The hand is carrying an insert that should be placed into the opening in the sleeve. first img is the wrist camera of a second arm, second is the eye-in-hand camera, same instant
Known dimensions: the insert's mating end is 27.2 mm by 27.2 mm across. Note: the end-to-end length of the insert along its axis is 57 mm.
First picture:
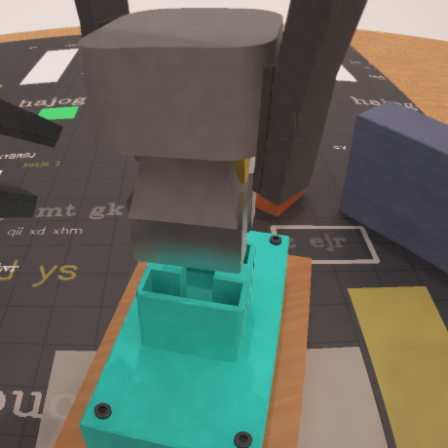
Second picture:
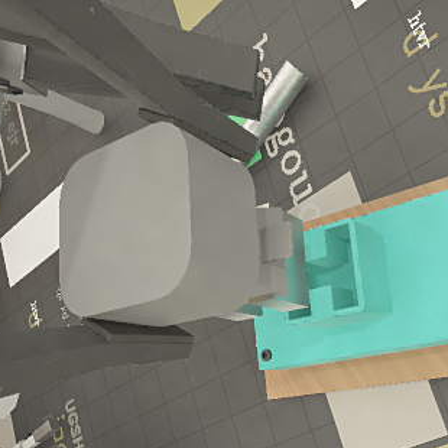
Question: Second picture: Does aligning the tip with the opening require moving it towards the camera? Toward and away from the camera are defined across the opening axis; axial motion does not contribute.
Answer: Yes
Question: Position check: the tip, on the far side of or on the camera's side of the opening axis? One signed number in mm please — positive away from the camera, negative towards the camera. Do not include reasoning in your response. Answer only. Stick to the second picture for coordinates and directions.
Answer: 6.0
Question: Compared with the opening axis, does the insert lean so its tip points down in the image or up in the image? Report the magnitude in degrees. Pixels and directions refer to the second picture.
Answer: Down, 3 deg
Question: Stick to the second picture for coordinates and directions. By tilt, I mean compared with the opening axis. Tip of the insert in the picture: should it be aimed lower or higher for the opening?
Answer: higher
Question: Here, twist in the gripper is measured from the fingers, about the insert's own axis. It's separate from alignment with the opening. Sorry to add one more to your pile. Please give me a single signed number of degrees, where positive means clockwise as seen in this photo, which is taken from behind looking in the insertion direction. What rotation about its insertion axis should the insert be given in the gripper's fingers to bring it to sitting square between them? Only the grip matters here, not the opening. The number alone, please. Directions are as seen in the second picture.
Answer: 31
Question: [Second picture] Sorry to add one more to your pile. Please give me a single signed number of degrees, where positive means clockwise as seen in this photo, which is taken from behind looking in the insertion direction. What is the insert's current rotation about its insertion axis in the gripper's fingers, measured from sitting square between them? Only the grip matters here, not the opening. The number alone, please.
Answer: -31
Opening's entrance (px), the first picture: (199, 266)
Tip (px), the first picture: (198, 237)
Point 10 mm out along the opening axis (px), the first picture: (200, 240)
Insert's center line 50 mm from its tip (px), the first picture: (189, 52)
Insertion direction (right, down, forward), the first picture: [0.04, 0.77, 0.64]
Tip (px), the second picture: (271, 272)
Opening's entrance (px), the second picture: (317, 273)
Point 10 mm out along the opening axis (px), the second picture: (301, 268)
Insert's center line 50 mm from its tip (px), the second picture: (143, 230)
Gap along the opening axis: 16.6 mm
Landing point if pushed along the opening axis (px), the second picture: (301, 279)
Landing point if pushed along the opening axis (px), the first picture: (197, 282)
